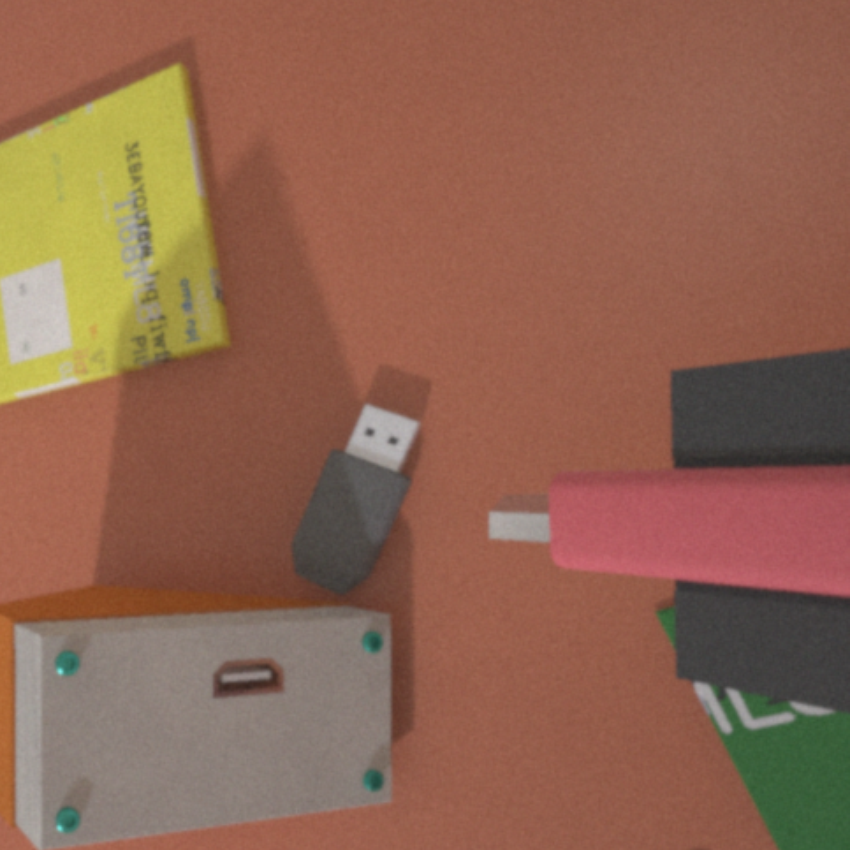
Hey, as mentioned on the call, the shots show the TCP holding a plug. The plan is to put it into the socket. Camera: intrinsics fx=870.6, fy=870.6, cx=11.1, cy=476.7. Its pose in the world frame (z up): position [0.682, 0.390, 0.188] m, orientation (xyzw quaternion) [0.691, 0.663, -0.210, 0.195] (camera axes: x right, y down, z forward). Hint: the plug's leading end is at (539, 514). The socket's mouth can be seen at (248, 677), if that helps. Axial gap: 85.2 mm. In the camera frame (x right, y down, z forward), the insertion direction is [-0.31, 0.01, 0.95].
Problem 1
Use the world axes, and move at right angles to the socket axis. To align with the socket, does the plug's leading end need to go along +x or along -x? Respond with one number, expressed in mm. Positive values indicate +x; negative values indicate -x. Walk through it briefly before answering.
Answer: Move toward the bottom of the picture ≈ 30.9 mm, along [0.97, -0.18, 0.18]
Move to the far side ≈ 27.7 mm, along [0.25, 0.60, -0.76]
x: 30.9 × 0.97 + 27.7 × 0.25 = 36.9 mm
=> 36.9

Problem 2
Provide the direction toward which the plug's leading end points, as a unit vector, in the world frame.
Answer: [-0.03, -0.77, -0.64]

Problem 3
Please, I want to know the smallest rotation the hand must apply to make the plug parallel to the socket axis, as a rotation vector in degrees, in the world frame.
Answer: [-1, 0, 0]

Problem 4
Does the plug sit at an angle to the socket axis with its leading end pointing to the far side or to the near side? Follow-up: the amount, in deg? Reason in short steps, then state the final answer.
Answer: If it were straight, the plug would be seen about 49° from end-on
It's seen about 48° from end-on
Its rear end leans 49 - 48 = 1° to the near side, so its leading end points to the far side
=> far side, 1°

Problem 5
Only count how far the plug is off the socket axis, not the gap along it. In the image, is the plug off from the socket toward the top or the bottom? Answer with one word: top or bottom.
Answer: top

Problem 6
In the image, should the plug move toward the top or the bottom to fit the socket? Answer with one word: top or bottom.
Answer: bottom

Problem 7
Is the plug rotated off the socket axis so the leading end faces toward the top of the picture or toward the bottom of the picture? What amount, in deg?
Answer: 0°

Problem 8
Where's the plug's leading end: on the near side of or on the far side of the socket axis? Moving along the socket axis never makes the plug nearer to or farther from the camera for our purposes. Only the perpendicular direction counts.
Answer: near side

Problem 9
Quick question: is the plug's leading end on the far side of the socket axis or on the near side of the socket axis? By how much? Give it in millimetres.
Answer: near side, 27.7 mm

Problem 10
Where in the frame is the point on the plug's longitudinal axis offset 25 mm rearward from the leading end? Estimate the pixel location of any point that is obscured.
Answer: (816, 524)

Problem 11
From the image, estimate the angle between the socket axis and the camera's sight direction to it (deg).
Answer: 35°

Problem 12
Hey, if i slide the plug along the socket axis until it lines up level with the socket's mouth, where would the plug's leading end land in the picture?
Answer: (160, 501)

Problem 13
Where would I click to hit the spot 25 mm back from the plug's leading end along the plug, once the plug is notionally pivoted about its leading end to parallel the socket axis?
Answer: (819, 524)
